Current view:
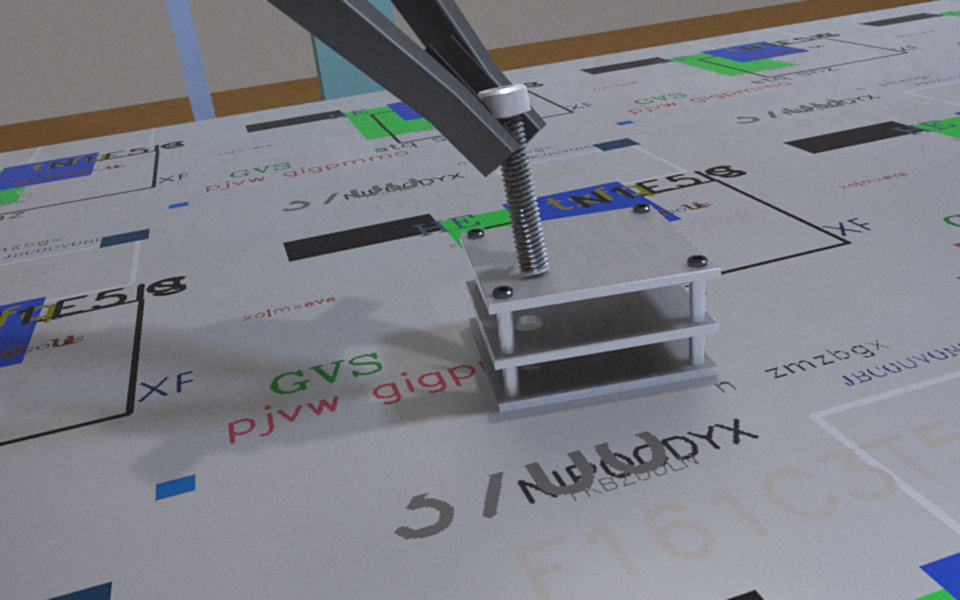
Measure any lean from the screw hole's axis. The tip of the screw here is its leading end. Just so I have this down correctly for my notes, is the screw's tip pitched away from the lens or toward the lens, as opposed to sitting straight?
Toward
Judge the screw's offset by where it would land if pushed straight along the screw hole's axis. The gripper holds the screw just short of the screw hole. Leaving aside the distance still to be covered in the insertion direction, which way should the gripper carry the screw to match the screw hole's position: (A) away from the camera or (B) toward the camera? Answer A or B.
A
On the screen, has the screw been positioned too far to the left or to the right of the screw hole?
It has been positioned too far to the right.
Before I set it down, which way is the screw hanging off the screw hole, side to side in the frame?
Right
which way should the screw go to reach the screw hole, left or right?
left
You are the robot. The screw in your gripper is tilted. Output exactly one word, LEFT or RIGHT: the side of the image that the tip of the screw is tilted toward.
RIGHT
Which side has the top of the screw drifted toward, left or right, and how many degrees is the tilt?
Left, 5.7°
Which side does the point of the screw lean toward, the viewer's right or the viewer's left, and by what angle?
The viewer's right, 5.7°
